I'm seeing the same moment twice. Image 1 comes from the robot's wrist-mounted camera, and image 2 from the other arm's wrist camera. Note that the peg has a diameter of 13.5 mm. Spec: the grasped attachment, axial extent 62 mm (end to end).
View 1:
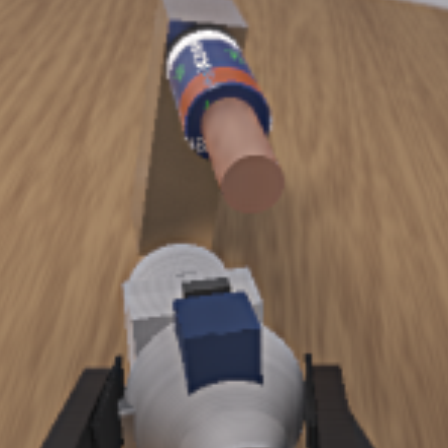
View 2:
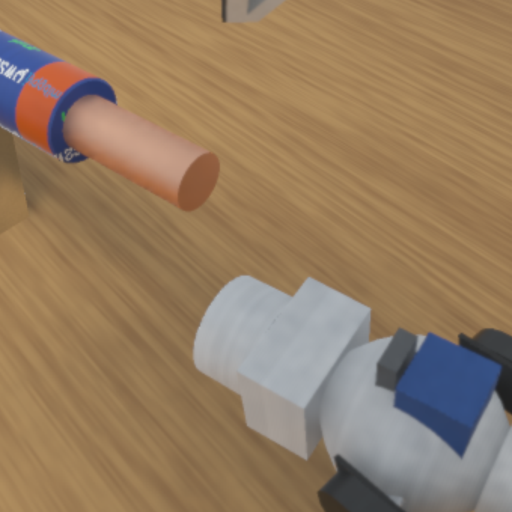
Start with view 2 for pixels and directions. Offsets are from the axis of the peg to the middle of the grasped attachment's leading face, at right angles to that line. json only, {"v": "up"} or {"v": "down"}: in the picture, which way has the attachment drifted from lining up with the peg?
{"v": "down"}

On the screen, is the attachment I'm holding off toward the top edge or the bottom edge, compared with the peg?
bottom

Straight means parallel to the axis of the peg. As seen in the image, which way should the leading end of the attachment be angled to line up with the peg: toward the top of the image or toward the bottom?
top

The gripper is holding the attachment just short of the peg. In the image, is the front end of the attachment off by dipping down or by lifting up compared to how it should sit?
down

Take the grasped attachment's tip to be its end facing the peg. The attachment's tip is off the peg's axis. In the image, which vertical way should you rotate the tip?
Up
